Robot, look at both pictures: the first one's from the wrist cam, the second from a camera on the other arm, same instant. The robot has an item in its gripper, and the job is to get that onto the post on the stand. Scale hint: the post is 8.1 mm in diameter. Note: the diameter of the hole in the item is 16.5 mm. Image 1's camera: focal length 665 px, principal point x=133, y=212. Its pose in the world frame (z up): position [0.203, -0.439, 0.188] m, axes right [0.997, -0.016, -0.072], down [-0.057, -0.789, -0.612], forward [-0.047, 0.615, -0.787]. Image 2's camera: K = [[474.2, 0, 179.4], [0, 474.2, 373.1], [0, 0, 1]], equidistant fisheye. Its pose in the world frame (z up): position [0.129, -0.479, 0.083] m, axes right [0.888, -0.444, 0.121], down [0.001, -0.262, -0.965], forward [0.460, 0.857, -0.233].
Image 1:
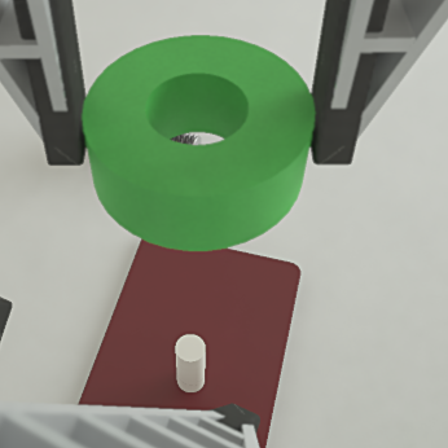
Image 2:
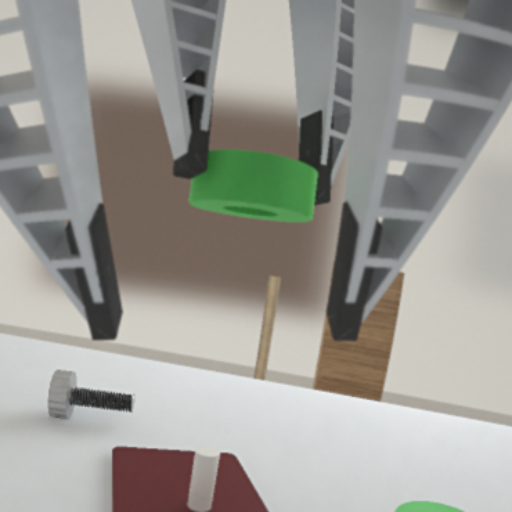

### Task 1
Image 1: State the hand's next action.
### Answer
It's lined up and straight, so guide it straight on.
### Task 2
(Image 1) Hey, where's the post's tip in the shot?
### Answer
x=190, y=347
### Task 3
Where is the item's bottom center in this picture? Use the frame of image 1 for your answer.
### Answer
x=196, y=165
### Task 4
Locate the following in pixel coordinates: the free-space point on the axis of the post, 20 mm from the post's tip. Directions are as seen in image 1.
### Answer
x=190, y=311
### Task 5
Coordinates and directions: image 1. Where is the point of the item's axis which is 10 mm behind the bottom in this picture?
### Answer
x=196, y=125
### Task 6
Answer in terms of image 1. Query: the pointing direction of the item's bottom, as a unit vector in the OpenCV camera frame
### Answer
[0.07, 0.61, 0.79]
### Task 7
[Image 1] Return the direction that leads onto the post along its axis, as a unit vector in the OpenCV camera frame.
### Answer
[0.07, 0.61, 0.79]
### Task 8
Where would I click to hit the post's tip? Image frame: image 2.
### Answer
x=207, y=451
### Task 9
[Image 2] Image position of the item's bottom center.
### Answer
x=250, y=211
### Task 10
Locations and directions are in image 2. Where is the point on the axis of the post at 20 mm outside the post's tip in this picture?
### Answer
x=216, y=393
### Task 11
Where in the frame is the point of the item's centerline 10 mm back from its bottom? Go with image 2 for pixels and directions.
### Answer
x=254, y=179
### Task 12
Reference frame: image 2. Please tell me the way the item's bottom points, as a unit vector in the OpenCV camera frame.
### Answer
[-0.12, 0.96, 0.23]
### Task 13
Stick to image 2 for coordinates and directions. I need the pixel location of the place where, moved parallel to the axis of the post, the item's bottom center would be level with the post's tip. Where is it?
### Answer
x=215, y=454
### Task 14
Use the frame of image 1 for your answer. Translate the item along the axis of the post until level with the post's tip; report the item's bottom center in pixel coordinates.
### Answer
x=195, y=357
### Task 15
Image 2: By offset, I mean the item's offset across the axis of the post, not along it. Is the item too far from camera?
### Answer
No
